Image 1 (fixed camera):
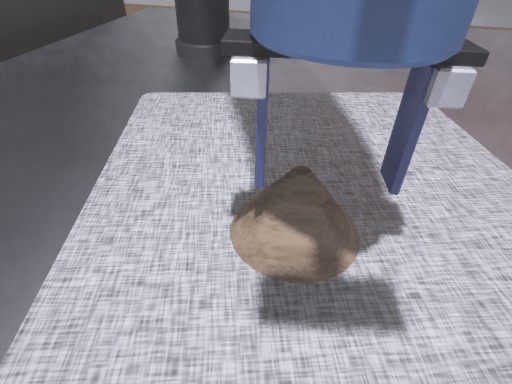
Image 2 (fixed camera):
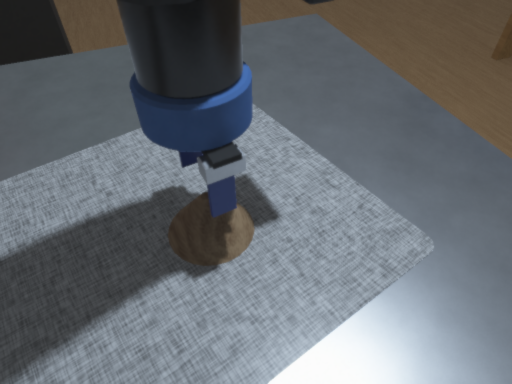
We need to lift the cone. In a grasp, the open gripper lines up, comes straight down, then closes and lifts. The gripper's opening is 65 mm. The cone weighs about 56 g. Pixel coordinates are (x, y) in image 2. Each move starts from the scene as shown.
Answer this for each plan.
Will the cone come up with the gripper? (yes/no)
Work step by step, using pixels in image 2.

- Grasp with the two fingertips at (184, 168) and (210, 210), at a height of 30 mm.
Way in: a finger hits the cone at (210, 198).
Answer: no

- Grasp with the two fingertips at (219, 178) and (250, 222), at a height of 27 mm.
Way in: clear.
The fingers overlap it by 5 mm from their tips.
They only catch its edge, so the first finger pushes it aside.
Answer: no
